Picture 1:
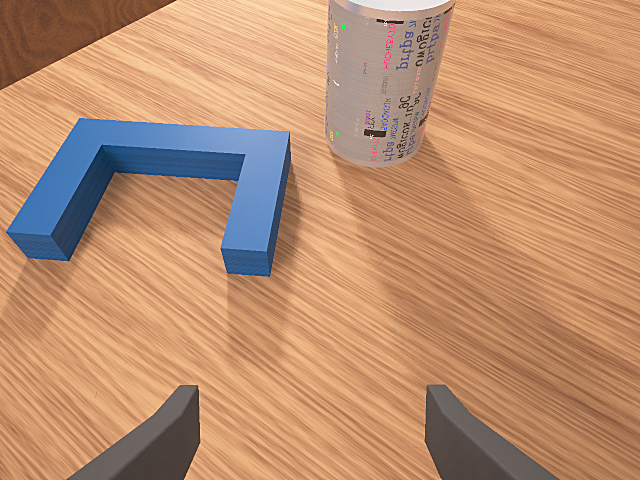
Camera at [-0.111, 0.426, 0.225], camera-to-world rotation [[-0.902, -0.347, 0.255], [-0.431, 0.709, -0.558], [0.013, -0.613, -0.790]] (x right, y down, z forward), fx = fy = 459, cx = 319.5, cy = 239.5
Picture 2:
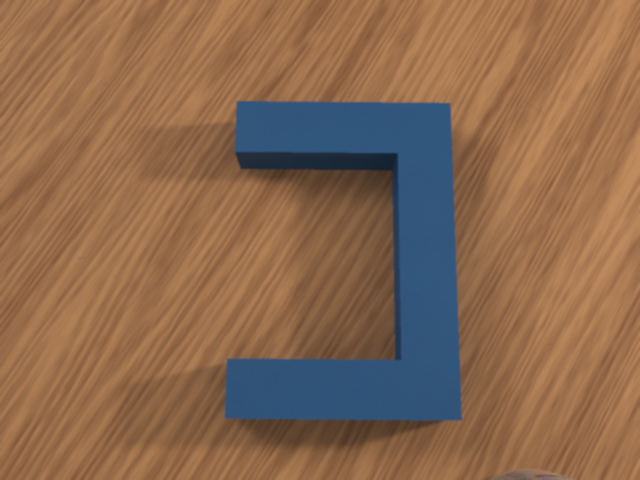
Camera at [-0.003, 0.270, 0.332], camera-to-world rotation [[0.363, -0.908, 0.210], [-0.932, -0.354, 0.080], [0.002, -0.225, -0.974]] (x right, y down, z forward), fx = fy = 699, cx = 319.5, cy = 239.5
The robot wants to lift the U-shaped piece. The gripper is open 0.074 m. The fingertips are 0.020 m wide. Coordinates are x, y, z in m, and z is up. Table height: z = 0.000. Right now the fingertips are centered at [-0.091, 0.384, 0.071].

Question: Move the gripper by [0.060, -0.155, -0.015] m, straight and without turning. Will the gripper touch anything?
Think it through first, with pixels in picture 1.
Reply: Path of the gripper's tip: [312, 414] to [337, 127]
Height above the table: 0.071 m to 0.057 m
Nothing is in the way.
Answer: No

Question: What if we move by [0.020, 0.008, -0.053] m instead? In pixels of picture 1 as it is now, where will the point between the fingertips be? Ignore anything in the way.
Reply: [261, 451]

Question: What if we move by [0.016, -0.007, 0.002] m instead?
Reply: [280, 374]

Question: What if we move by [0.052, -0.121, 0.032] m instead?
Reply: [327, 92]

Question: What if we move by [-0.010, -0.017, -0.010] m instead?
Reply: [358, 392]

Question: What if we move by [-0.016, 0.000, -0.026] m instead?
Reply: [353, 456]

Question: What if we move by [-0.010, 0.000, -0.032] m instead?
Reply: [337, 453]

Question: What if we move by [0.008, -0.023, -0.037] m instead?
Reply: [320, 384]
